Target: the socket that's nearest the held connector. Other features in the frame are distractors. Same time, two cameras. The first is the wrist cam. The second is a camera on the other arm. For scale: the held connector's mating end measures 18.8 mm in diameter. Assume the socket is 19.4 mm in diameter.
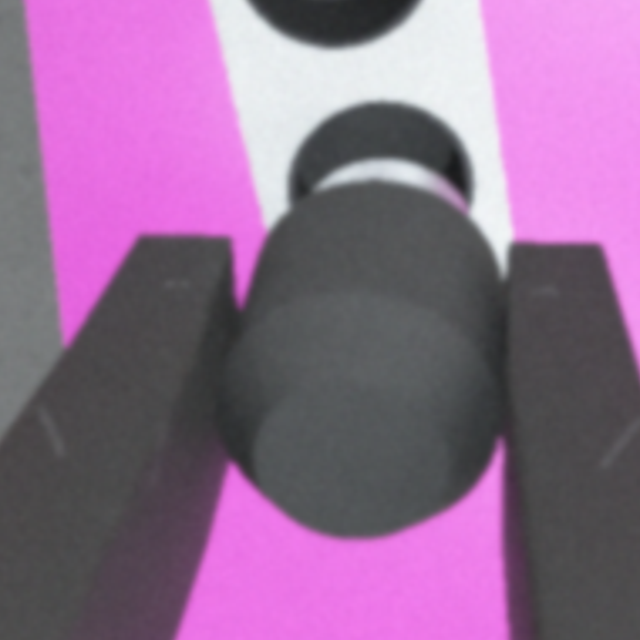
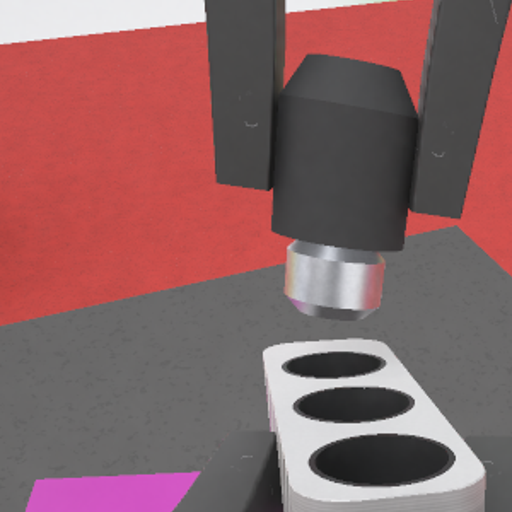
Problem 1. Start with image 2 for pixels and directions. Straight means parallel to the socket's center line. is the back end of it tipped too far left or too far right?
right
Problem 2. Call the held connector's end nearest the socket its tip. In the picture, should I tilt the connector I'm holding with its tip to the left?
No
